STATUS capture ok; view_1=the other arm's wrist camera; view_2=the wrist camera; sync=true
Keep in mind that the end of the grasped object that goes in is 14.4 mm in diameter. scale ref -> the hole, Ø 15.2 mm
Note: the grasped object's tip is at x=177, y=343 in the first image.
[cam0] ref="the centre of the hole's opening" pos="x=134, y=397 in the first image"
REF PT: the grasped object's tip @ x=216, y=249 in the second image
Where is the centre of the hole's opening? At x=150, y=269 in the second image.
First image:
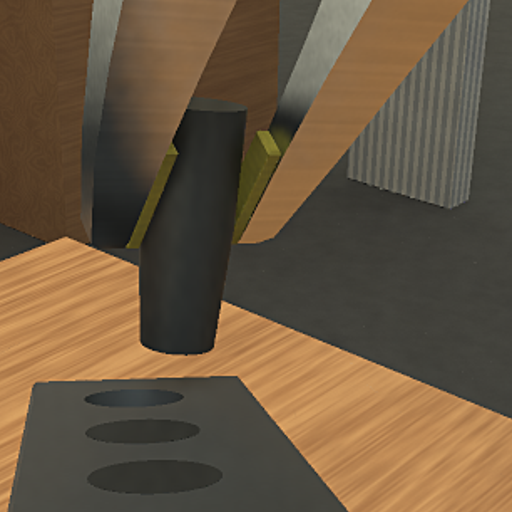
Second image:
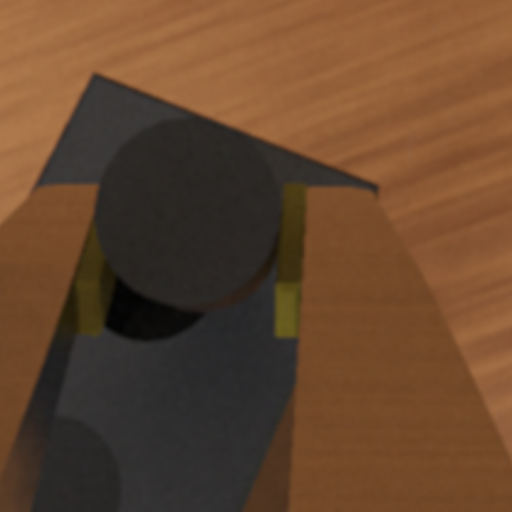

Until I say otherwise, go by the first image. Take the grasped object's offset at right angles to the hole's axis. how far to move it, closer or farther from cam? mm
closer, 3 mm

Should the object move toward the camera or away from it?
toward

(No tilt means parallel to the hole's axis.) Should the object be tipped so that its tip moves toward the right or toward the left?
Its tip should move toward the right.

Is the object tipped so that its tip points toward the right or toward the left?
Its tip points toward the left.

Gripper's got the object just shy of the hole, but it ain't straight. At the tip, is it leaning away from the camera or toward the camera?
Away

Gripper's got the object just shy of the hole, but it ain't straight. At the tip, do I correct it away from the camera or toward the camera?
Toward
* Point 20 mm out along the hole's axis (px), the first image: x=131, y=267
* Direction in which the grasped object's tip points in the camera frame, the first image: [-0.10, 0.94, 0.31]
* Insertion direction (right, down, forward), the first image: [0.01, 0.99, 0.14]
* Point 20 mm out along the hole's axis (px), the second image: x=132, y=210
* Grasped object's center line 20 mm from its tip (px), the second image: x=202, y=230
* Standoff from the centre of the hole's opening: 8 mm
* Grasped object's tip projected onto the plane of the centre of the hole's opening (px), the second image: x=220, y=271
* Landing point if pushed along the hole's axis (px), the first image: x=177, y=393

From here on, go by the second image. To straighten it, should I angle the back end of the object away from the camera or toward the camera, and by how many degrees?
Away from the camera, 11 degrees

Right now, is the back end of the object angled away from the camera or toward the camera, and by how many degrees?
Toward the camera, 11 degrees
